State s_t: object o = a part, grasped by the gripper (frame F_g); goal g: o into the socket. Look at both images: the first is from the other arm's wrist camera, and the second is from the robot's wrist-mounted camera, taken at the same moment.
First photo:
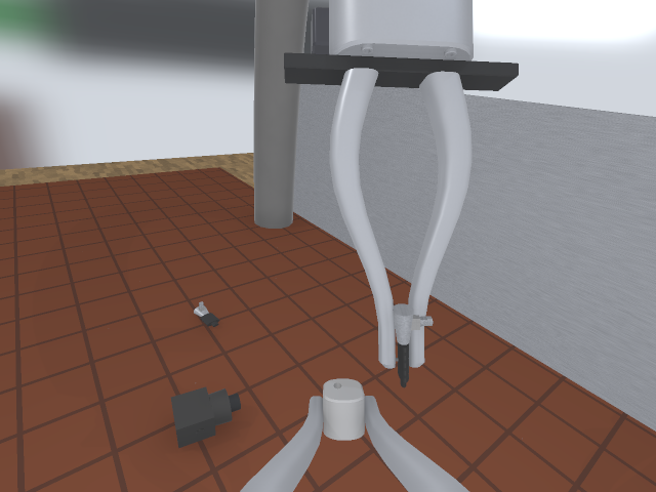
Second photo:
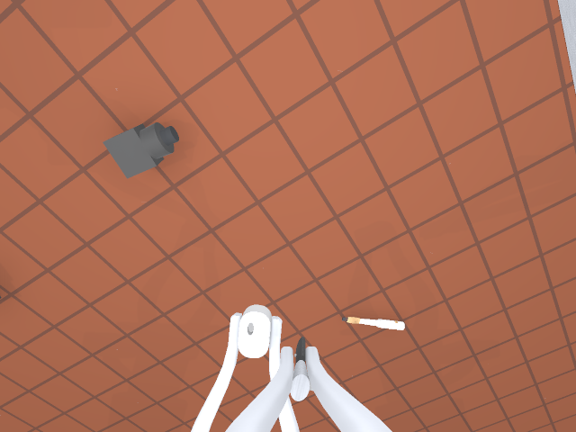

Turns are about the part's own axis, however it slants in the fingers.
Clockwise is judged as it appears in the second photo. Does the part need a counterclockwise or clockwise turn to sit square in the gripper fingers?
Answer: Counterclockwise
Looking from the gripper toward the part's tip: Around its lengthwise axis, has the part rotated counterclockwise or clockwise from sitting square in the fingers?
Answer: Clockwise
